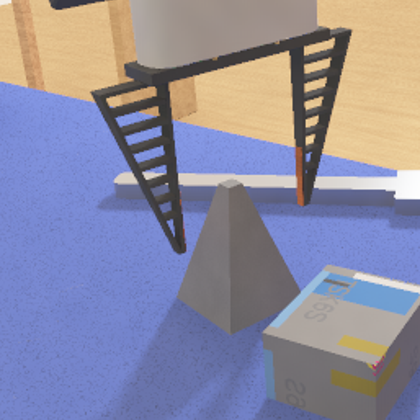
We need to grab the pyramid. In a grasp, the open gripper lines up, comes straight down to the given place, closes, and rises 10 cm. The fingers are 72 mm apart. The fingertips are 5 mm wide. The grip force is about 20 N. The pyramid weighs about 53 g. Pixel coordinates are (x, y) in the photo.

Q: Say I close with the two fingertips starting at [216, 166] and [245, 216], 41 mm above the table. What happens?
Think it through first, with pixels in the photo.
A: Way in: a finger hits the pyramid at [241, 201].
Answer: A finger hits the pyramid on the way in.
